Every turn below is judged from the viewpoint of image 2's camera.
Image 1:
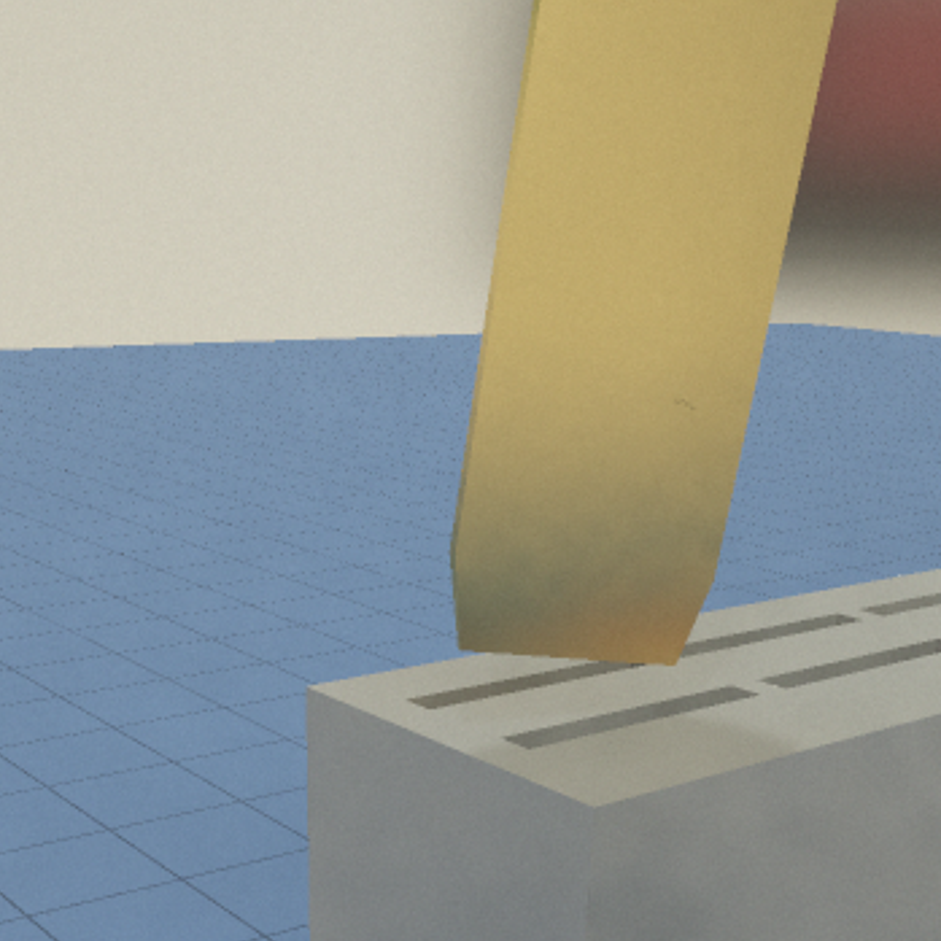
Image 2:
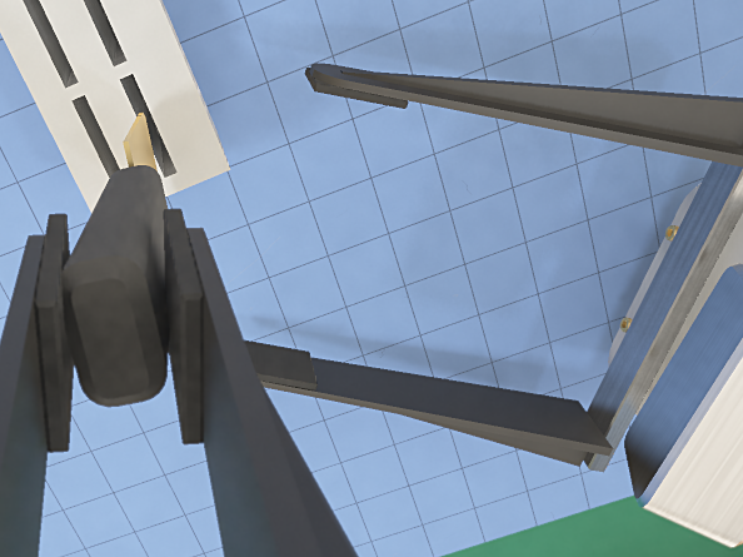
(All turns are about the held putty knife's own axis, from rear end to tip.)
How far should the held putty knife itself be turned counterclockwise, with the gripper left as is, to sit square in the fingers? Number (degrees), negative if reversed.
-11
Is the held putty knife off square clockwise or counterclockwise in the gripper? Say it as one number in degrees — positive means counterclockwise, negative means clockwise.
11
